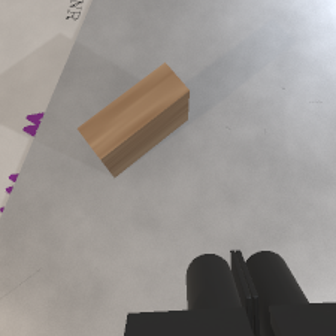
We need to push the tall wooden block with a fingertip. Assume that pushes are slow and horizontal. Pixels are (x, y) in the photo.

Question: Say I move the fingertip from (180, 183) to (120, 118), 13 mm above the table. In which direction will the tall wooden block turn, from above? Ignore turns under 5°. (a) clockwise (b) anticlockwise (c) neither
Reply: a
